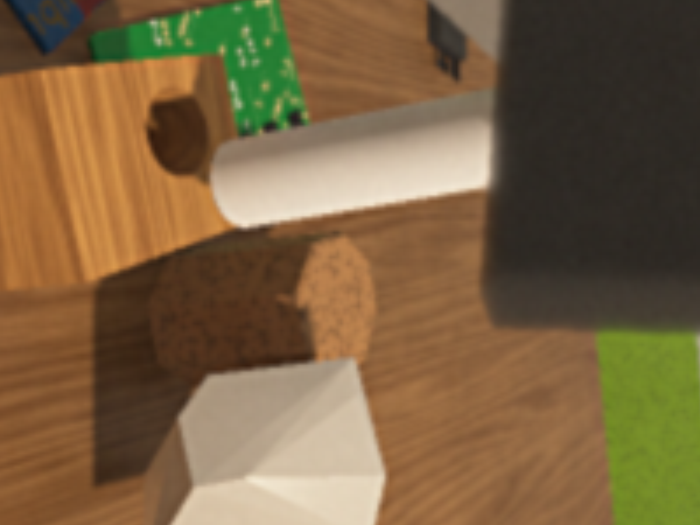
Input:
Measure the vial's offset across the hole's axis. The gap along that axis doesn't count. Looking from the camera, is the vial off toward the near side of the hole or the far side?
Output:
Far side
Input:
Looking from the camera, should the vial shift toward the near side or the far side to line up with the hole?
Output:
Near side
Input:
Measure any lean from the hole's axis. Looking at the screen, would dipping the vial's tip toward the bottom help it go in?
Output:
No
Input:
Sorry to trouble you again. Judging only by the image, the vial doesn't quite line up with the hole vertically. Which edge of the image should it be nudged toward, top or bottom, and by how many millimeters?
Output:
Top, 11 mm
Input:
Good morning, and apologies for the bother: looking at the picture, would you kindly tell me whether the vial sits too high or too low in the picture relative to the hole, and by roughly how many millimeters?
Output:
Too low, by 11 mm
